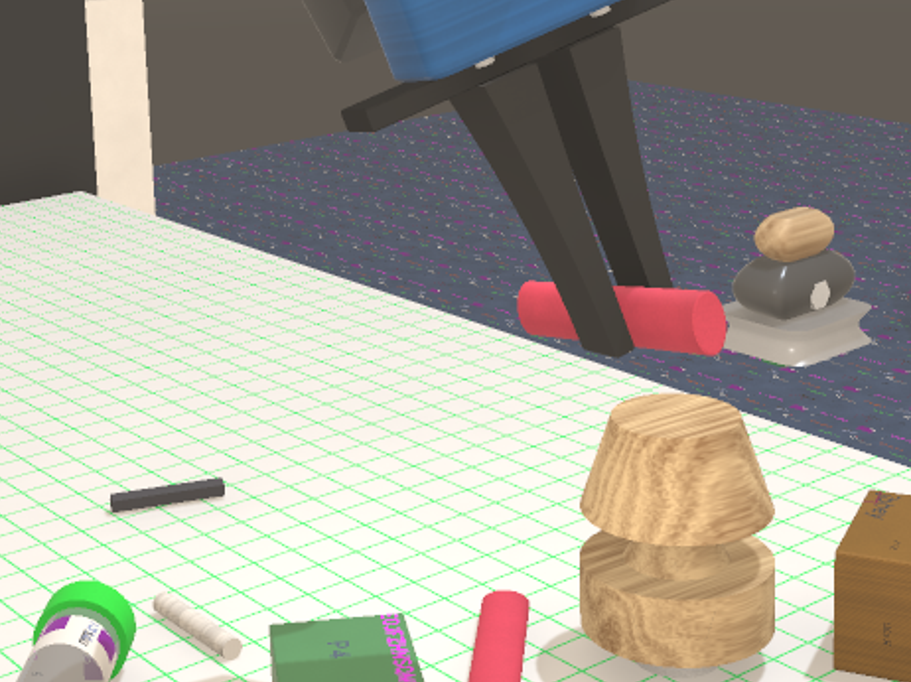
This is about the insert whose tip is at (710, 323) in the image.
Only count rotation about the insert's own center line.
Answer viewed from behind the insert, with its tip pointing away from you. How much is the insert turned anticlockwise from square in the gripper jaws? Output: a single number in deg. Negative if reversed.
16

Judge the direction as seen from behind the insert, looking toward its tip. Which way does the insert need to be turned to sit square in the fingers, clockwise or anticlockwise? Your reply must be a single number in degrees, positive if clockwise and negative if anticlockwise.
16

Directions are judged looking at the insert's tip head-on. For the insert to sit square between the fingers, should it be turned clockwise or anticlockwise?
Anticlockwise

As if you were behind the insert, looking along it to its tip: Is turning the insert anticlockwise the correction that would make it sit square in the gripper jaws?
No
